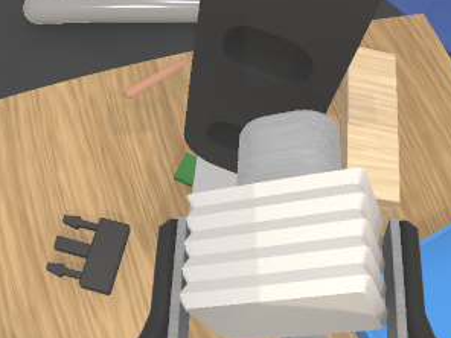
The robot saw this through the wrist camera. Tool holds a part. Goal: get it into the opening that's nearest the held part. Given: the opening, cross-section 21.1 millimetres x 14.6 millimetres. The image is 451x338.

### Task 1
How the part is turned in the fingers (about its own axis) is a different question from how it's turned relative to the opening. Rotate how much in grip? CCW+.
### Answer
-17.3°
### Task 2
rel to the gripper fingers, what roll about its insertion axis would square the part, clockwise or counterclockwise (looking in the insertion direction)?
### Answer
clockwise
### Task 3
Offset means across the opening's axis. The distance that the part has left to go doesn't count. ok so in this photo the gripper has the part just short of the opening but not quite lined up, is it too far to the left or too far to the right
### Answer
too far to the right
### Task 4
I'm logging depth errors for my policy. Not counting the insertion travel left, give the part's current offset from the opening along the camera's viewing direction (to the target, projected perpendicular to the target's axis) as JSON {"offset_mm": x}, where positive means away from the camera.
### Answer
{"offset_mm": 1.2}
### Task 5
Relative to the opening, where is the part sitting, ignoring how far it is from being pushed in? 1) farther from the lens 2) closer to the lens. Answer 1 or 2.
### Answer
1
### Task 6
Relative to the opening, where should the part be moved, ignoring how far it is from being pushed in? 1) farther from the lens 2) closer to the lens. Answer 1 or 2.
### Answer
2
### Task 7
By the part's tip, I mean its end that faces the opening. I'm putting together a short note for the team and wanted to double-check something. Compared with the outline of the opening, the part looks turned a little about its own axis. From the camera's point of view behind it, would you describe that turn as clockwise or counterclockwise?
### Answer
Counterclockwise
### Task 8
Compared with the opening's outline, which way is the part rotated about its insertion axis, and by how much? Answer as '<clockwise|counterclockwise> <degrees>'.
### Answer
counterclockwise 29.8
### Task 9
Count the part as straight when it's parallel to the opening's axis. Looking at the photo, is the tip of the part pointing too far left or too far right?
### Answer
It's pointing too far left.
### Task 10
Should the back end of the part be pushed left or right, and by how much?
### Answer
Left, 16.6°
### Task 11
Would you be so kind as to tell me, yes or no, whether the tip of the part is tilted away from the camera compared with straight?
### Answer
Yes
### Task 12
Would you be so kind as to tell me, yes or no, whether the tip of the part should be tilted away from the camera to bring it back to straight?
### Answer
No
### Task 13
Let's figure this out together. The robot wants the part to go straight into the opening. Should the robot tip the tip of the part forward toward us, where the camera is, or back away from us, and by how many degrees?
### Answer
Forward toward us, 5.5 degrees.
